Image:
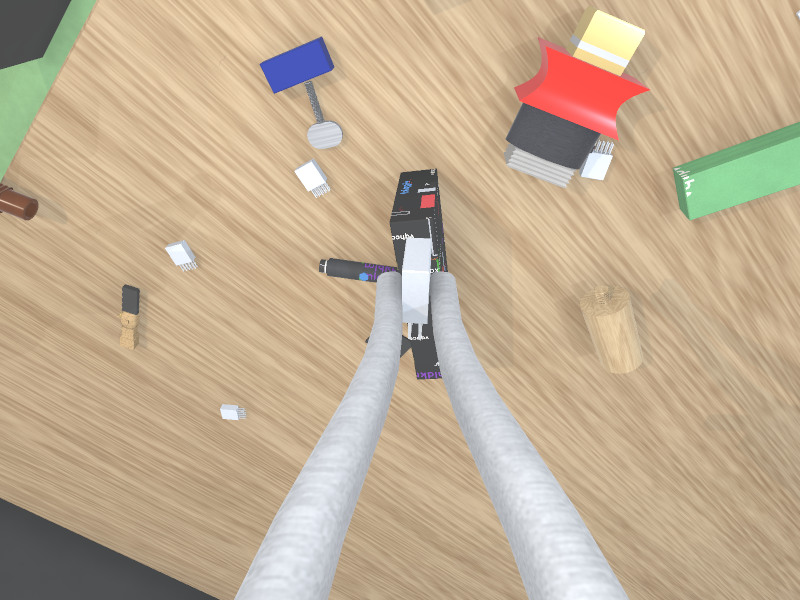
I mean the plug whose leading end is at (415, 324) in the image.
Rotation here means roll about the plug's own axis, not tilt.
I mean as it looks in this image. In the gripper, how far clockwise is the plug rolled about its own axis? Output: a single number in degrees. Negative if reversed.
+5

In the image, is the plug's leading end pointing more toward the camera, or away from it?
Away
